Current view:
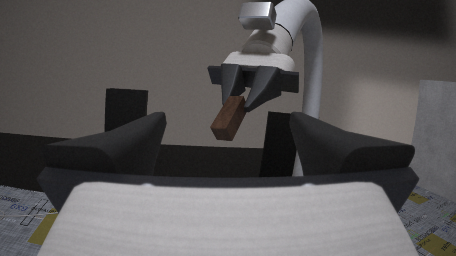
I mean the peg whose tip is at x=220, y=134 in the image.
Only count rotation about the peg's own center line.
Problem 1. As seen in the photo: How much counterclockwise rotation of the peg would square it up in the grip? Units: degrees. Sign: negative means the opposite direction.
-9
